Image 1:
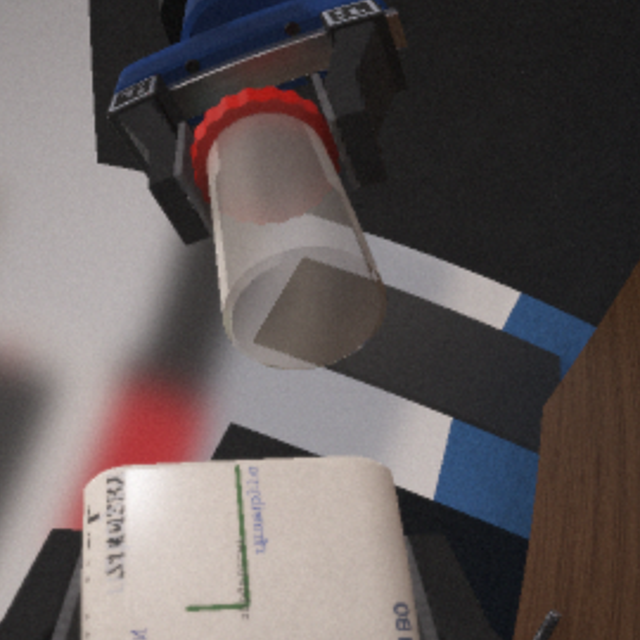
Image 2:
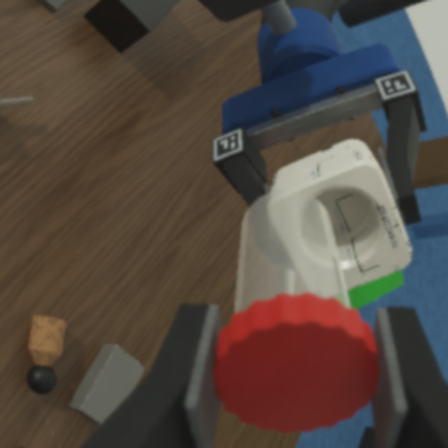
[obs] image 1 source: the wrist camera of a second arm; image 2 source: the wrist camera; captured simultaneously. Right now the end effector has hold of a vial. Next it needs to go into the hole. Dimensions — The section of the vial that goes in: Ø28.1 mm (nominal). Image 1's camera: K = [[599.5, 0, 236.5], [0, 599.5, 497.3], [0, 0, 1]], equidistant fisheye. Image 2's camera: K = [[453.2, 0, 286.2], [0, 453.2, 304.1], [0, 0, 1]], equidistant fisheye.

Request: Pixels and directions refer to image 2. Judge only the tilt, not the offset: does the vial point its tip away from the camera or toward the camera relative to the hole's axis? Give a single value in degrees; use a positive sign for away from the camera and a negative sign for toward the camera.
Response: -7

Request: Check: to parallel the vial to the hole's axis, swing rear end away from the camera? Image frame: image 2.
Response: no

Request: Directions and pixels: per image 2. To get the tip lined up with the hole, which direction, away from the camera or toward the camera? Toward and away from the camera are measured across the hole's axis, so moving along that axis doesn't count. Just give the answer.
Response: away

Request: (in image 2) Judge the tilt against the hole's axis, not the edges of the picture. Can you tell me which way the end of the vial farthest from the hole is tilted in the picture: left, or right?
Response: Right

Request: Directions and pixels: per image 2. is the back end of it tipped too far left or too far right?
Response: right
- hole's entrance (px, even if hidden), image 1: [234, 514]
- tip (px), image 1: [307, 317]
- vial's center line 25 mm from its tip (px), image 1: [286, 234]
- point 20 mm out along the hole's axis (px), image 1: [226, 413]
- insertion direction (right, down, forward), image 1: [0.07, 0.92, -0.39]
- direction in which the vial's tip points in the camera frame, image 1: [0.08, 0.85, -0.51]
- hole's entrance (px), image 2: [340, 228]
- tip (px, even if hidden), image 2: [286, 228]
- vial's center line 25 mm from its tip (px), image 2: [289, 274]
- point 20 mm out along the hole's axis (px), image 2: [345, 251]
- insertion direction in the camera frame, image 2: [0.03, -0.54, 0.84]
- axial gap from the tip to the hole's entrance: 0.0272 m
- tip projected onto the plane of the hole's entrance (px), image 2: [288, 200]
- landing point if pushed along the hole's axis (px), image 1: [330, 462]

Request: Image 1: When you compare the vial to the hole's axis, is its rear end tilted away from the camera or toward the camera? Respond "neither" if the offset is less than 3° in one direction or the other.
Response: away
